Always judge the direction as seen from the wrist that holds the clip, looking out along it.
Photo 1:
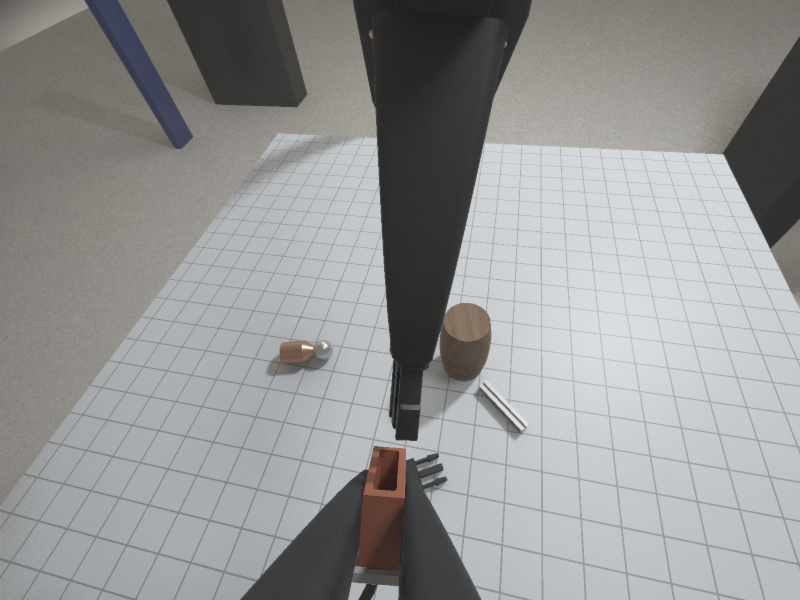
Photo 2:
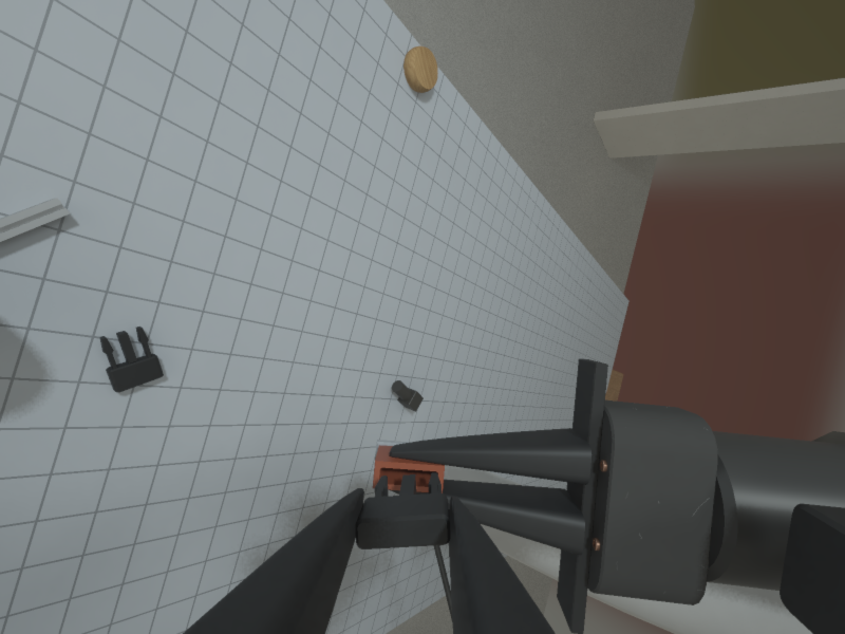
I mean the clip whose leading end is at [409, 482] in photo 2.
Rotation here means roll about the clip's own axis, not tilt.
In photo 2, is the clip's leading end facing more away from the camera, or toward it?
Away

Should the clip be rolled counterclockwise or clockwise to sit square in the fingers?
Clockwise

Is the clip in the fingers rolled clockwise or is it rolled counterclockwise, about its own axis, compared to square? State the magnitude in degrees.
Counterclockwise, 8 deg
